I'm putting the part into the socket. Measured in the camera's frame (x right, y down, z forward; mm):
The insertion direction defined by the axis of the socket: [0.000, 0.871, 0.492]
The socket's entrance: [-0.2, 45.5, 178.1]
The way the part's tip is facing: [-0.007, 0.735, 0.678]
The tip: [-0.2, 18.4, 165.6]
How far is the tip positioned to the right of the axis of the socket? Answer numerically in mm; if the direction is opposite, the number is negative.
0.1
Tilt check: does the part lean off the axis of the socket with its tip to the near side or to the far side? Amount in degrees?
Far side, 13°
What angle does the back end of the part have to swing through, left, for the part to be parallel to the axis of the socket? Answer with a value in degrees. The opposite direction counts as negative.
0
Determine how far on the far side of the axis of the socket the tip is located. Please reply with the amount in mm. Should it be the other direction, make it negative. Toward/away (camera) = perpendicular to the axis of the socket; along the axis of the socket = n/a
2.4
